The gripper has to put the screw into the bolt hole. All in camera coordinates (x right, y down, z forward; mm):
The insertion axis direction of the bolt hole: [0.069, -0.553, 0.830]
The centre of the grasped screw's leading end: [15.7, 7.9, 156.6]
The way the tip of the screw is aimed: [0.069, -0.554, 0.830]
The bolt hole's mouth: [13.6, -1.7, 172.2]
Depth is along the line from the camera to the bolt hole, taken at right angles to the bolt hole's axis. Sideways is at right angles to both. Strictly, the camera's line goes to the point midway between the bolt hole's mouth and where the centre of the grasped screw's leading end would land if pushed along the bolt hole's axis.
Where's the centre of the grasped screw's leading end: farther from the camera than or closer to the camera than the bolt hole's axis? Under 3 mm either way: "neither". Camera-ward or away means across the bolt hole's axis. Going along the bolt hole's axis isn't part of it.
neither
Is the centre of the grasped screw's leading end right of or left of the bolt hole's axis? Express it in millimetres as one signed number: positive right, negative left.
3.4
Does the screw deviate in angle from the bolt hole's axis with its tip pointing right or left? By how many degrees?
0°
